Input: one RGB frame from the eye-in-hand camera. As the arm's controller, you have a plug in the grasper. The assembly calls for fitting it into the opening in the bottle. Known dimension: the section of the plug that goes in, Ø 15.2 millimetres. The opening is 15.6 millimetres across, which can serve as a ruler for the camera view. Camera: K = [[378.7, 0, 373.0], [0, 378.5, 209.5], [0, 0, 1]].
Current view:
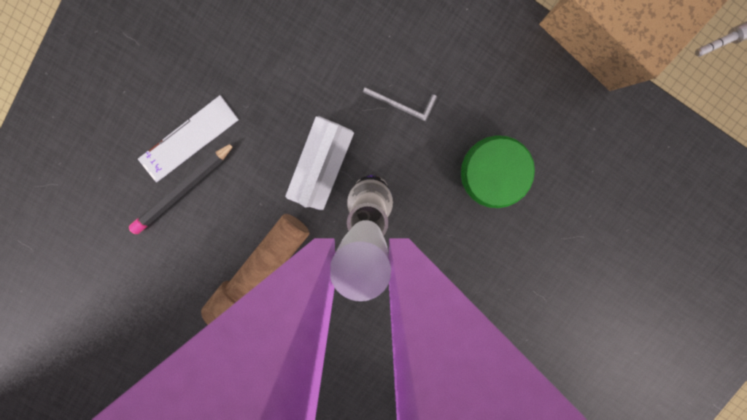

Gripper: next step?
It's lined up and straight, so slide it straight in.
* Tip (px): [365, 236]
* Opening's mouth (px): [367, 223]
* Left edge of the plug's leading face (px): [349, 236]
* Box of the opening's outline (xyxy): [350, 206, 384, 240]
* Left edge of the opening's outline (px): [350, 223]
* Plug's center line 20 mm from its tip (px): [363, 249]
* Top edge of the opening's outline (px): [367, 206]

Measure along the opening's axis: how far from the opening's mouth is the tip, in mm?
Can't tell exactly from nearly end-on: probably 25 to 43 mm. A side view would settle it.
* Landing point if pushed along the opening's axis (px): [367, 223]
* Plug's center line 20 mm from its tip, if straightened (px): [364, 249]
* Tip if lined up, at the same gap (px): [365, 236]
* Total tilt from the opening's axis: 0°
